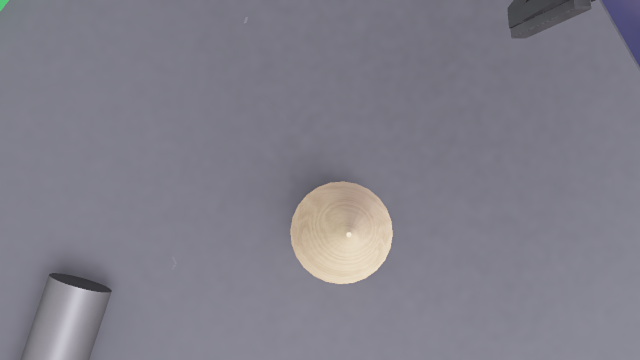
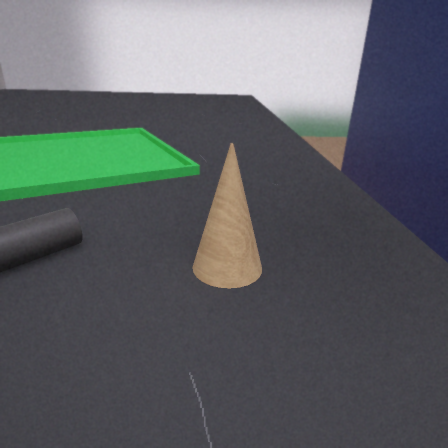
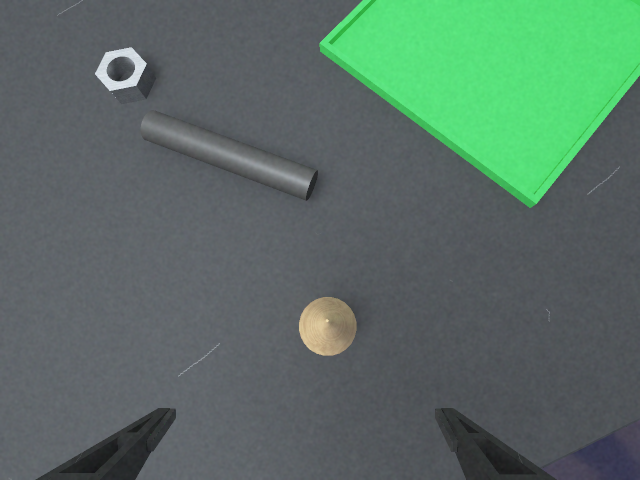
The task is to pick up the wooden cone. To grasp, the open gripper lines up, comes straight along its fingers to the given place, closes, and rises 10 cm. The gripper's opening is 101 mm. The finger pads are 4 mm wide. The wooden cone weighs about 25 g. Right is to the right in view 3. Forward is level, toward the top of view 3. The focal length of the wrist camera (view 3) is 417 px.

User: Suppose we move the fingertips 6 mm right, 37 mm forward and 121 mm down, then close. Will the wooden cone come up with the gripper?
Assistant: Yes

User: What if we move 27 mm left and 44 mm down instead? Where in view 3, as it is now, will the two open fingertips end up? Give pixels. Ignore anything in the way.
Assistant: (154, 398) and (357, 397)

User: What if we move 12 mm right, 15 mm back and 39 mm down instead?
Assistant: (227, 433) and (441, 433)

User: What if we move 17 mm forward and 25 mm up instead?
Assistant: (153, 373) and (449, 372)

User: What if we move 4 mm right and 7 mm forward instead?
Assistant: (188, 394) and (444, 394)

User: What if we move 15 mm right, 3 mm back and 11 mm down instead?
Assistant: (221, 417) and (465, 417)

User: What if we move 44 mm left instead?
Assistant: (65, 412) and (320, 412)
